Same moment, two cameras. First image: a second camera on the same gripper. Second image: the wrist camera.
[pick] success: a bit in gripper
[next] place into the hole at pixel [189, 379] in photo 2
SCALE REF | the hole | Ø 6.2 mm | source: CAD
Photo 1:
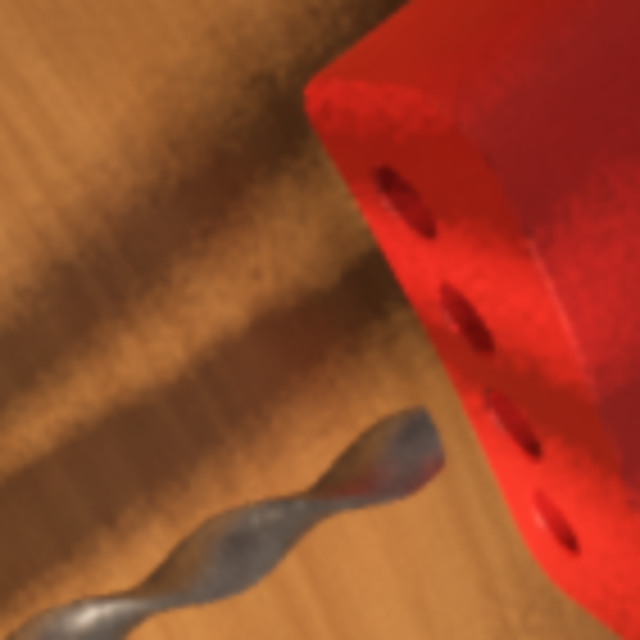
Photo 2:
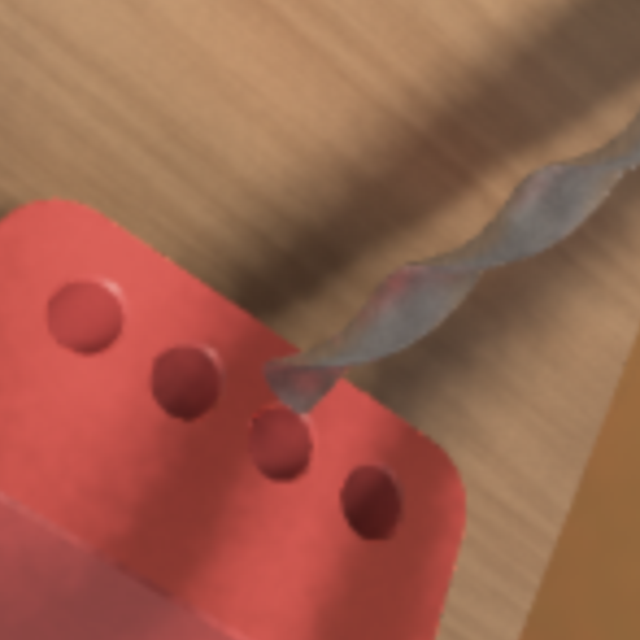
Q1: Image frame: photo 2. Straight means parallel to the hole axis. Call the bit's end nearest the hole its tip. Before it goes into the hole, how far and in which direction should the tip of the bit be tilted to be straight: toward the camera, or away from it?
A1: 6.5° away from the camera
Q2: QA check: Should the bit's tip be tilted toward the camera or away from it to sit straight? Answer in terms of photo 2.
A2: The tip should be tilted 6.5° away from the camera.
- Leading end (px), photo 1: (433, 435)
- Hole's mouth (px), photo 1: (512, 426)
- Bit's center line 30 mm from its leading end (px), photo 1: (82, 634)
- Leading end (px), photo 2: (286, 388)
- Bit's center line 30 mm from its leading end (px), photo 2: (571, 187)
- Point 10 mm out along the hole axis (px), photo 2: (266, 314)
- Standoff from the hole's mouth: 7.3 mm
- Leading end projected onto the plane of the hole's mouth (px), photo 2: (229, 435)
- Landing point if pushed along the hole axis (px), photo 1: (502, 377)
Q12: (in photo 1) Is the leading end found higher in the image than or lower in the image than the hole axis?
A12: Higher
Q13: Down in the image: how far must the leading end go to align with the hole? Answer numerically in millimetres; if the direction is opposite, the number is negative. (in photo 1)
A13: 3.2
